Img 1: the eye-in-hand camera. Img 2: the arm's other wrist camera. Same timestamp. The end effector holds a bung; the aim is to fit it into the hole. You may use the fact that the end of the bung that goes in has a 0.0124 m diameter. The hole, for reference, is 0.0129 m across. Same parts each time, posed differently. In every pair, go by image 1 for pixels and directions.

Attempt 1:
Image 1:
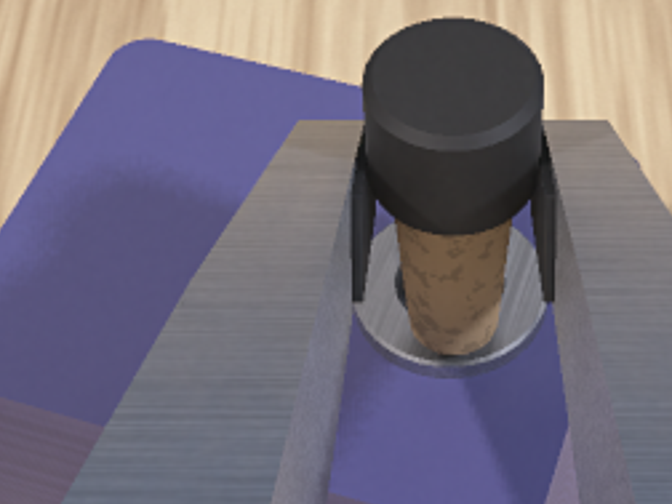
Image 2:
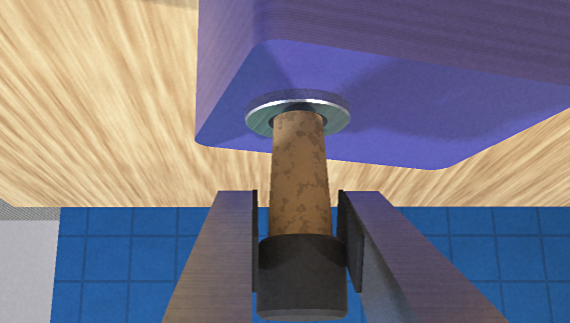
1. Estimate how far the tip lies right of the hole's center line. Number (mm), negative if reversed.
0.4
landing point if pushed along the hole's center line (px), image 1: [453, 328]

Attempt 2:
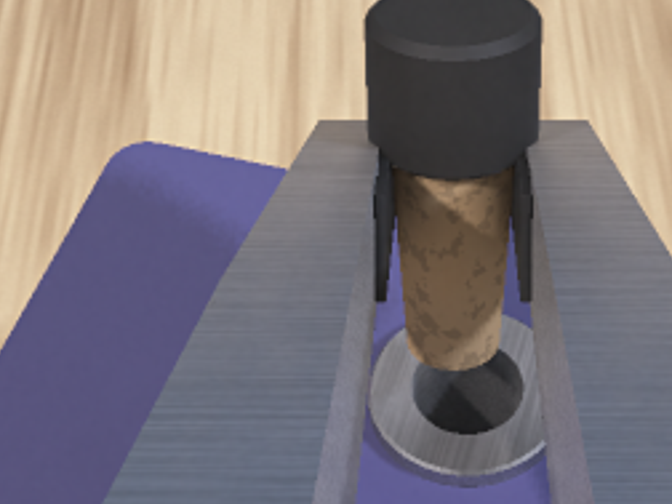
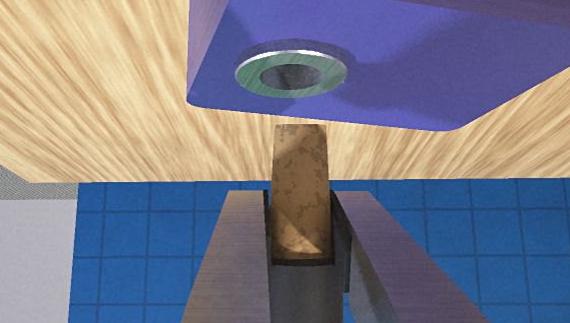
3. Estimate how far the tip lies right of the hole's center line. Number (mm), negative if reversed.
-1.6
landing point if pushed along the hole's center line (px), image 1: [453, 397]

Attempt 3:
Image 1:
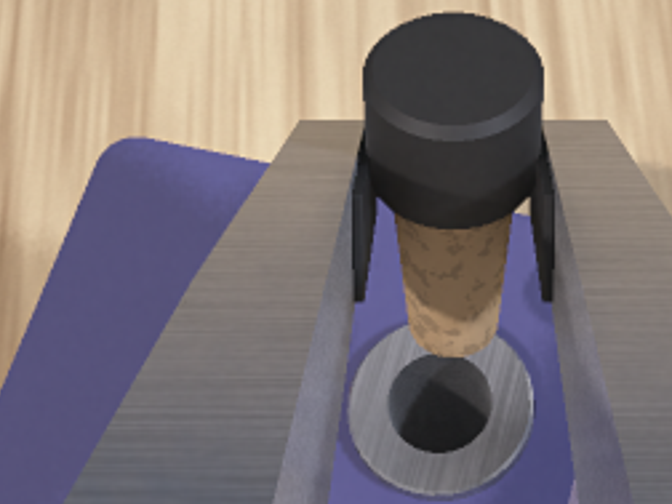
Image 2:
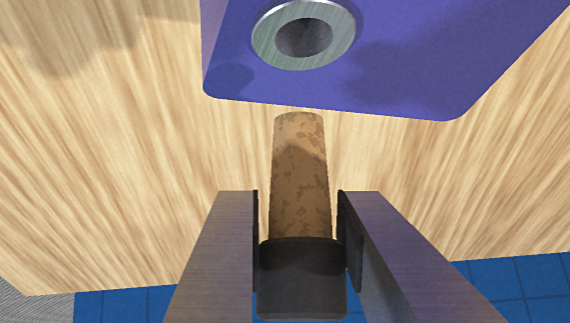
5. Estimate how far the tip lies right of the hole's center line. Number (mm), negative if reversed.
3.4
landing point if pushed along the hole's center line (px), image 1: [464, 383]

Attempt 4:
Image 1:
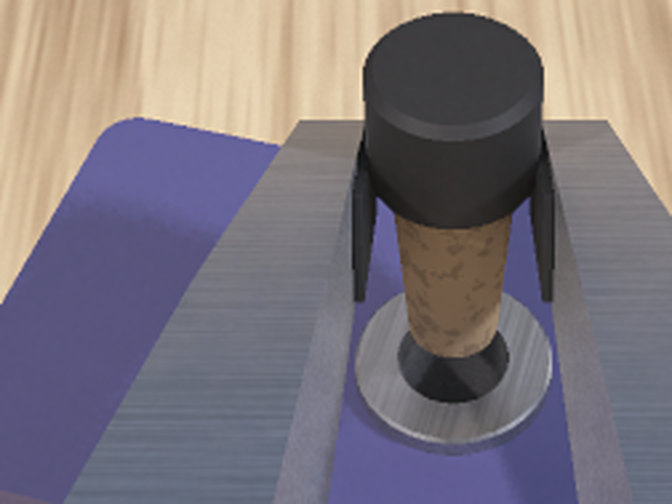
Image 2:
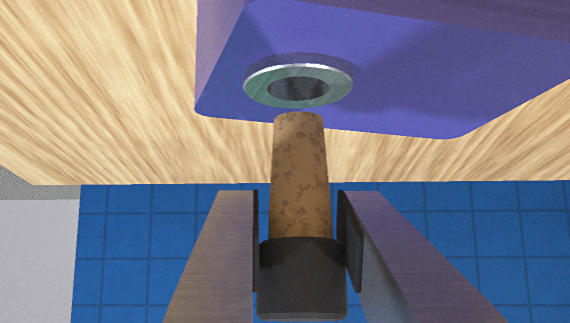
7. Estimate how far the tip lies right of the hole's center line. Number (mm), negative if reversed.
0.0
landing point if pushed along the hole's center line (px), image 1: [453, 356]

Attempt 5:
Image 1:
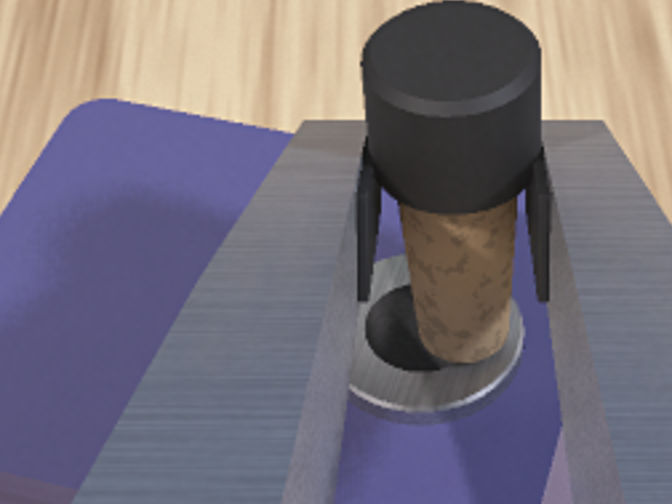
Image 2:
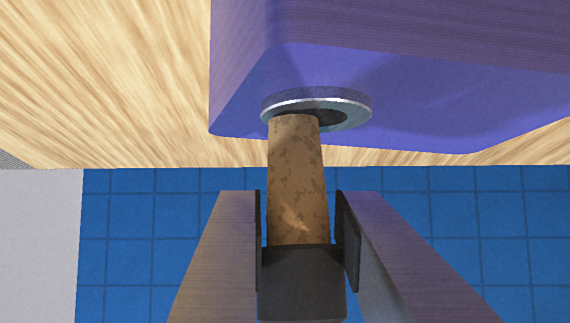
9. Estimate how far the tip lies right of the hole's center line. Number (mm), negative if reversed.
4.7
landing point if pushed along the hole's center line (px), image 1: [463, 333]
